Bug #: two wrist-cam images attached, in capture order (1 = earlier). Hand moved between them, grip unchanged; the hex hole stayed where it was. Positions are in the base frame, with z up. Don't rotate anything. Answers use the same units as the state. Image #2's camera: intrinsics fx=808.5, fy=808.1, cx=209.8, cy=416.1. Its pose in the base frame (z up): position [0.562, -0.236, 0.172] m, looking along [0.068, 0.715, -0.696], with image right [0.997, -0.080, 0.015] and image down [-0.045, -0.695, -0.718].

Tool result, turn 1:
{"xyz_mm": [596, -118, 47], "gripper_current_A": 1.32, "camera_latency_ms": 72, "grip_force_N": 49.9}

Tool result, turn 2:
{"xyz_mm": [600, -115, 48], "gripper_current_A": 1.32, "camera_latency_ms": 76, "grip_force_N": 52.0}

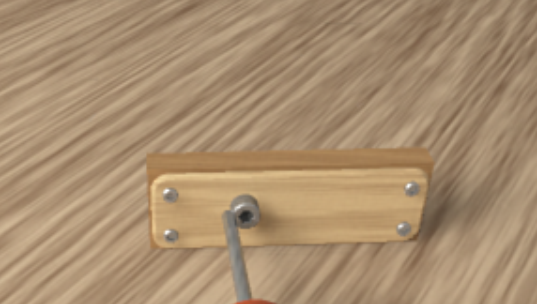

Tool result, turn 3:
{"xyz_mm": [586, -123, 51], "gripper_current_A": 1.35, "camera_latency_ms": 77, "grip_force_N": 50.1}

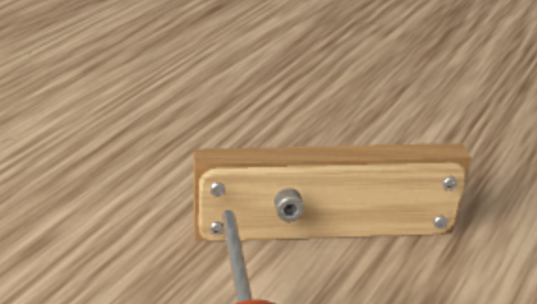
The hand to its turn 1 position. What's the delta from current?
[10, 5, -4]
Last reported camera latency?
77 ms
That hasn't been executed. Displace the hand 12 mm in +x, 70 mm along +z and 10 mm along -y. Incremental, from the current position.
[12, -10, 70]
